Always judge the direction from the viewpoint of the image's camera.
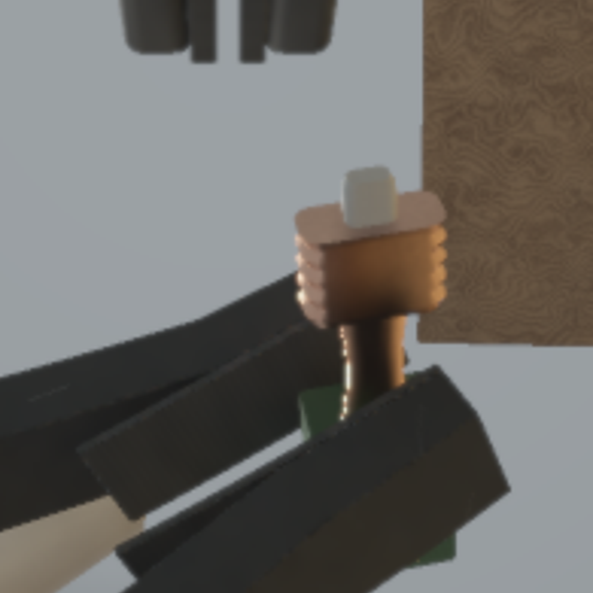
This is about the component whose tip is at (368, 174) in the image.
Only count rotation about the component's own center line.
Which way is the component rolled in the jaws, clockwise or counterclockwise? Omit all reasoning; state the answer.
clockwise
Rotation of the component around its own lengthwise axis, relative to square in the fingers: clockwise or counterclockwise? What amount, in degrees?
clockwise, 12°
